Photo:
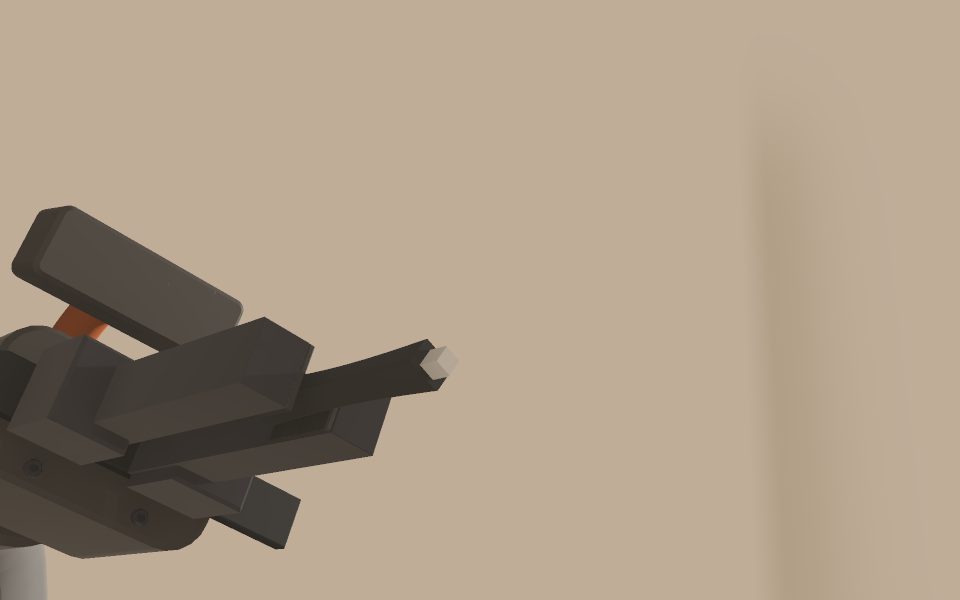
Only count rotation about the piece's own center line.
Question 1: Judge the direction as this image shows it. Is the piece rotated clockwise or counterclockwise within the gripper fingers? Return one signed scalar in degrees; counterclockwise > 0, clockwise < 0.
-18
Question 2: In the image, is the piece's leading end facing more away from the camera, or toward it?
Toward
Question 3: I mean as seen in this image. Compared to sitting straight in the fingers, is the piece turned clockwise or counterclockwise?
Clockwise
